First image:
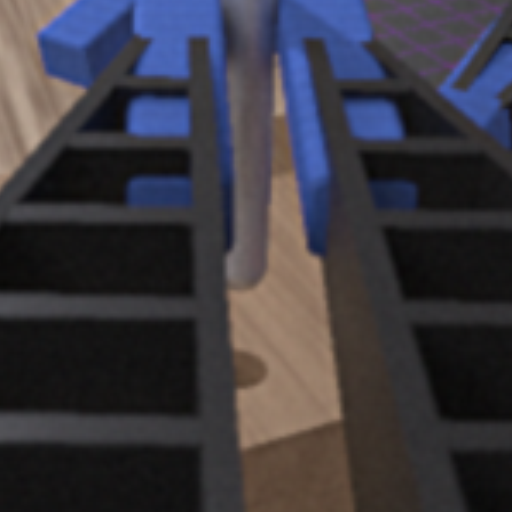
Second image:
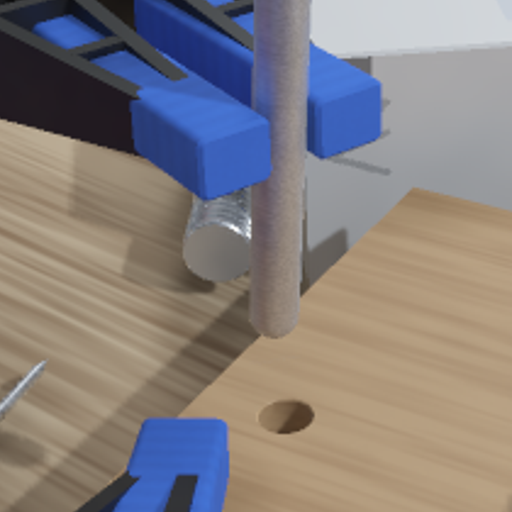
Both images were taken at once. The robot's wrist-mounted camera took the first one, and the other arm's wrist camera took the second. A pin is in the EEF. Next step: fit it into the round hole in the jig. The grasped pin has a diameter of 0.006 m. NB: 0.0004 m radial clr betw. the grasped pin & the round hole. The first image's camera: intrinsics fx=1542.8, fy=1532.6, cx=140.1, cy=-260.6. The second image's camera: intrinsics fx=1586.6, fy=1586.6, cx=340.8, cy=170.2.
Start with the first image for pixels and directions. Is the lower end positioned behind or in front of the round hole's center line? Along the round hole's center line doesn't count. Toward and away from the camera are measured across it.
in front
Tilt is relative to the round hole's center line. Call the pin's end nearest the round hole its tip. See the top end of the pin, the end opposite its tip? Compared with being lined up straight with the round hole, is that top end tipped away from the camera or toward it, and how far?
Away from the camera, 8 degrees.
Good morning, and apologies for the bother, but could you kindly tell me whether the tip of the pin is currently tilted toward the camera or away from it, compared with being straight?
Toward
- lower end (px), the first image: (239, 288)
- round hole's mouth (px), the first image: (237, 368)
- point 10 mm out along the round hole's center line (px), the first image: (239, 289)
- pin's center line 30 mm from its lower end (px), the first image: (249, 20)
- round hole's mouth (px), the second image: (285, 415)
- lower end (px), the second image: (273, 331)
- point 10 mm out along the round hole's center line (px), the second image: (282, 348)
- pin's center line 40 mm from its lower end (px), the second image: (281, 46)
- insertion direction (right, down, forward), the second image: [0.02, 0.88, 0.48]
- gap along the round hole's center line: 11.4 mm
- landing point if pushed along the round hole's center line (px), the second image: (277, 408)
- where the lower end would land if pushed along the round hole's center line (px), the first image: (237, 379)
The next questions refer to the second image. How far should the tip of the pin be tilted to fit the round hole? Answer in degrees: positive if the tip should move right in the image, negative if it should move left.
+3°
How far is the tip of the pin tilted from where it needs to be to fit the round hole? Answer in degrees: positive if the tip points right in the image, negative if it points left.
-3°
